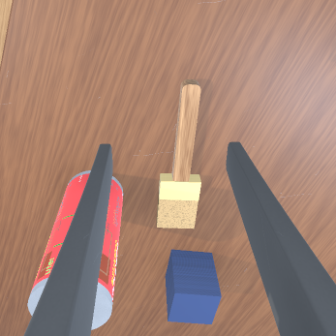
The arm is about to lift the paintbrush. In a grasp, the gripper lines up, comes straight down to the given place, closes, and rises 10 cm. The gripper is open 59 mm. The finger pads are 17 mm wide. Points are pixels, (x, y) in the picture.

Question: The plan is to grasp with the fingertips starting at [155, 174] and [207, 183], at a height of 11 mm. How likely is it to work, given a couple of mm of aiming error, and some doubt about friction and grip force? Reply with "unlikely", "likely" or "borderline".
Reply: borderline
